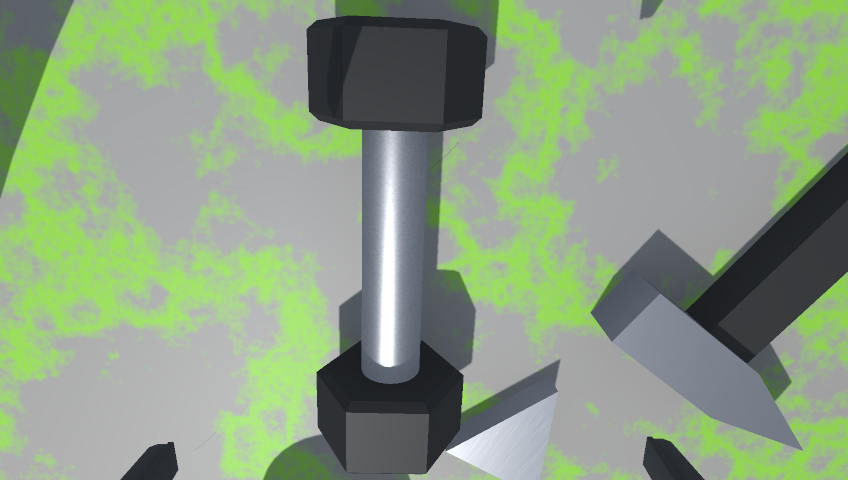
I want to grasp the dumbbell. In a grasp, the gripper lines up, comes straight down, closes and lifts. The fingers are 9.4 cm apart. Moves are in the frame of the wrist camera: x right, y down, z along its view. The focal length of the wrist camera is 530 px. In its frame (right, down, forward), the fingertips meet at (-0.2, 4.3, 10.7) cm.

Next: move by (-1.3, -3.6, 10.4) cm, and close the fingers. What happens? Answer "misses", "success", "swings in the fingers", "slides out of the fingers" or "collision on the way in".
success

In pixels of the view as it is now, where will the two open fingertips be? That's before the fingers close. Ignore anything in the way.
(266, 256) and (503, 256)
